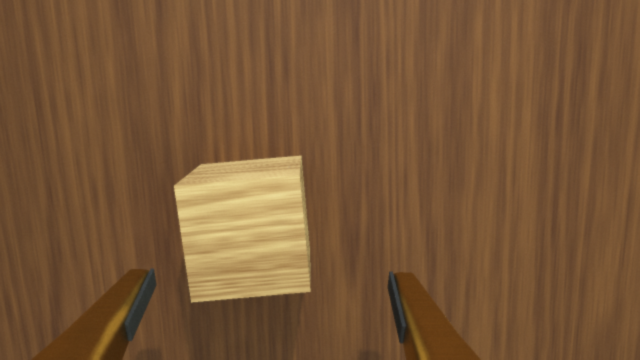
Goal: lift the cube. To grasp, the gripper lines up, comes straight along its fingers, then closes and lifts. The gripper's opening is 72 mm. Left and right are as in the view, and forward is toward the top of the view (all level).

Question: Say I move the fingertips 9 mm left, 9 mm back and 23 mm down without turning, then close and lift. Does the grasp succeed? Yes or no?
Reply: No

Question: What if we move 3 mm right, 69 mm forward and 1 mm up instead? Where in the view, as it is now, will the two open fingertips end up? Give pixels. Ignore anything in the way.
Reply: [147, 46] and [405, 52]

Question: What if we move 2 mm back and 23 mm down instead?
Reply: [175, 256] and [377, 258]

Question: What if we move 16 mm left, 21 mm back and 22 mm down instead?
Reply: [134, 308] and [333, 310]
